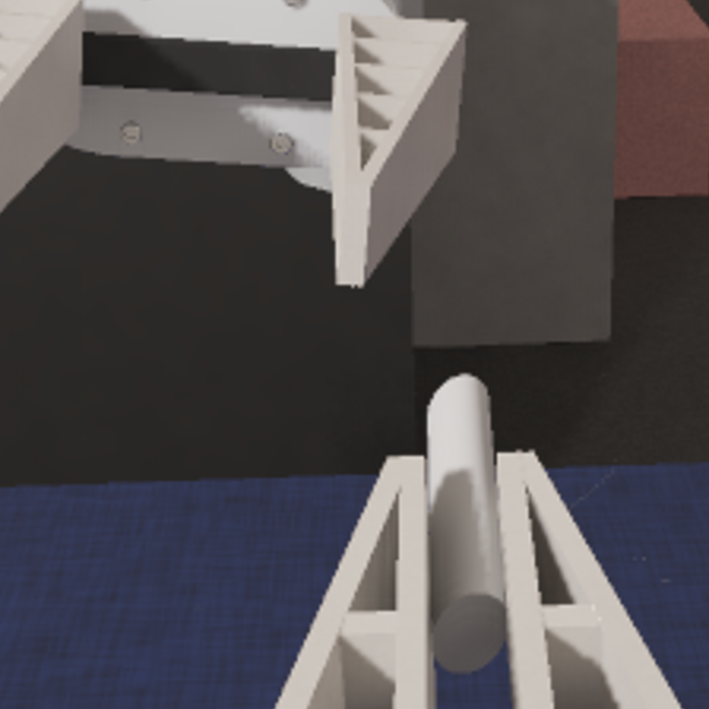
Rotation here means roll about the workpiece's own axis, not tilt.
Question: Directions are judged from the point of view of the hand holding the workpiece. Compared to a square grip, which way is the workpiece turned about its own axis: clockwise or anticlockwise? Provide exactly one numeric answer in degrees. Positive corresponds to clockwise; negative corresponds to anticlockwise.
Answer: +23
